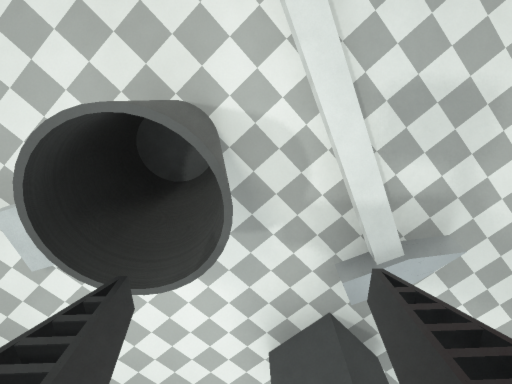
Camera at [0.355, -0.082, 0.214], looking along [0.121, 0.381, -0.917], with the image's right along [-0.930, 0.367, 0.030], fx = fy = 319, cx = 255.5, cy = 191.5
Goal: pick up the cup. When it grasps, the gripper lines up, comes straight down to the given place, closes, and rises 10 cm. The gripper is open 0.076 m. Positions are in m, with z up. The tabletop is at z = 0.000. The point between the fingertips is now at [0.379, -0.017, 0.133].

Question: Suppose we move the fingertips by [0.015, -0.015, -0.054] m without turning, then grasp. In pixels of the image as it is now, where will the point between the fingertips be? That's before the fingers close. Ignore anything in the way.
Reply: [207, 196]

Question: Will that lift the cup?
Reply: Yes

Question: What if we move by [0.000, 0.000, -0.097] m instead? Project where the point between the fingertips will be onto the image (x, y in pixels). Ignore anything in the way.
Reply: [248, 179]

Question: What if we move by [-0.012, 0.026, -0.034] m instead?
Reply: [297, 271]

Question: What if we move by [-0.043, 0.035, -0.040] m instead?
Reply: [365, 255]
